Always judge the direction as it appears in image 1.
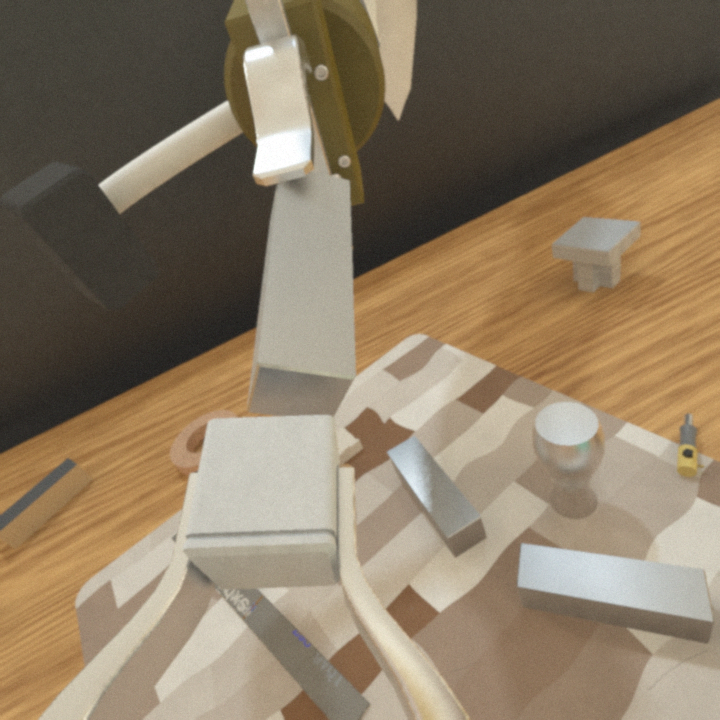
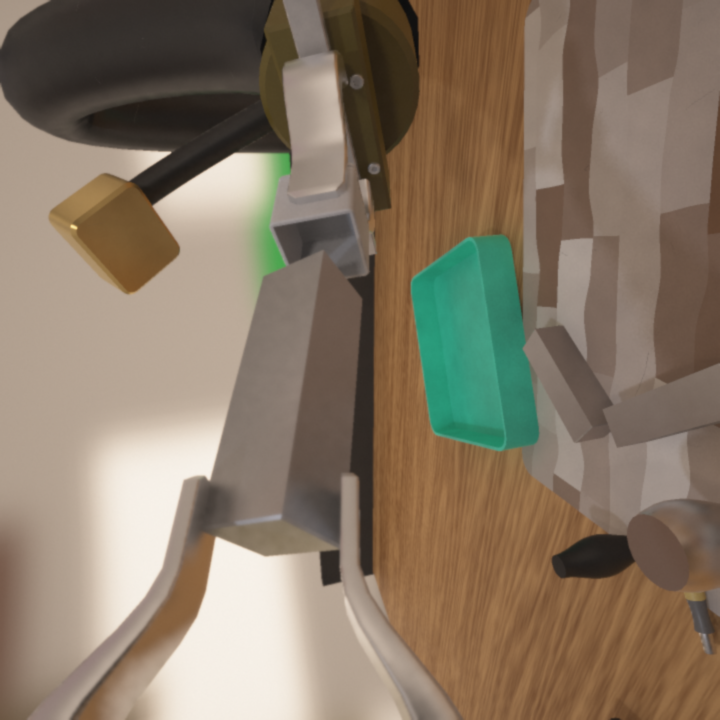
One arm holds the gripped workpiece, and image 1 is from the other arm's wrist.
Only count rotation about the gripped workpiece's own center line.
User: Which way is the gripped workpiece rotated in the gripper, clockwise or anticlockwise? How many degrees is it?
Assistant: Clockwise, 29.8°
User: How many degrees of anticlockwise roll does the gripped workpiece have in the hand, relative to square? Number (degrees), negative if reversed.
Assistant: -29.8
